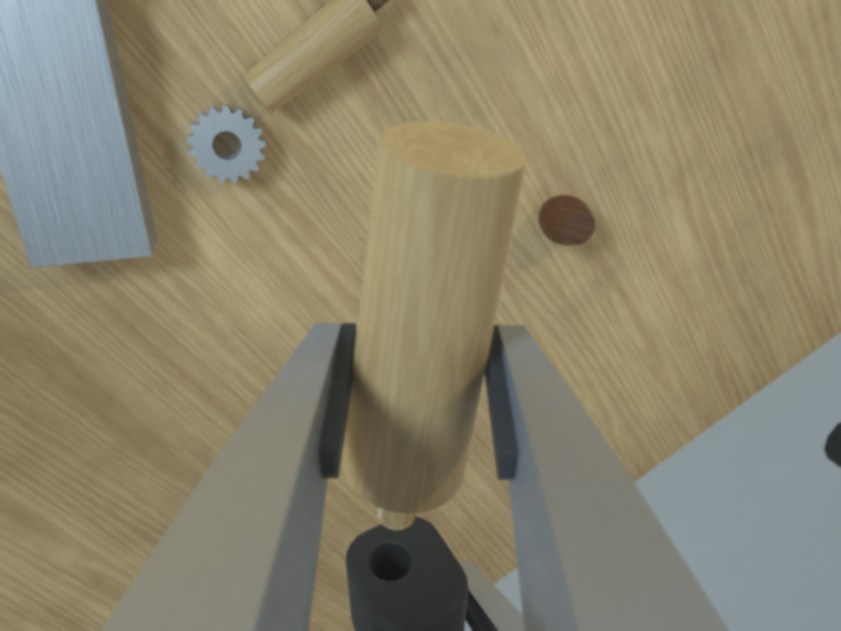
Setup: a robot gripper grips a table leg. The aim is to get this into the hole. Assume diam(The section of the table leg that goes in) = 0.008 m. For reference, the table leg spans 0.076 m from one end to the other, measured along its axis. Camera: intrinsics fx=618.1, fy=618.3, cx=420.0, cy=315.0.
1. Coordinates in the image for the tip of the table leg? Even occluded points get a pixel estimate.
(396, 514)

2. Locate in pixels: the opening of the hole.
(390, 560)

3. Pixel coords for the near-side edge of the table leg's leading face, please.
(396, 530)

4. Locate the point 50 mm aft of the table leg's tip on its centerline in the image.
(427, 311)

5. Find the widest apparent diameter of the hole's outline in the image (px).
42 px

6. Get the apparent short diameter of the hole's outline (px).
38 px

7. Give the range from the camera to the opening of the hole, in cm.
14.3 cm

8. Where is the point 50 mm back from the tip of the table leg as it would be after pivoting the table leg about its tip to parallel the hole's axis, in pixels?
(391, 307)

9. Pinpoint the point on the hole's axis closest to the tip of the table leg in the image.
(389, 514)

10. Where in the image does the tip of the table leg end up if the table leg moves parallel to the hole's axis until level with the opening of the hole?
(397, 560)

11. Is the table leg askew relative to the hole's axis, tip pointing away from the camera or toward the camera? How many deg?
away, 1°

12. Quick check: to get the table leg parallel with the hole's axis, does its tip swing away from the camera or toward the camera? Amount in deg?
toward, 1°

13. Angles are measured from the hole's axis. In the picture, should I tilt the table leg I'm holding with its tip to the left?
No

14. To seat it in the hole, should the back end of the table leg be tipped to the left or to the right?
left

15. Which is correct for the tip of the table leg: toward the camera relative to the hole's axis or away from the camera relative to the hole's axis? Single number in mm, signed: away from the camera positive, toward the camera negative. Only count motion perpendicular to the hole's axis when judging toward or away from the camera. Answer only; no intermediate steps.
0.0

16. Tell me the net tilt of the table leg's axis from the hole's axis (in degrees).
6°
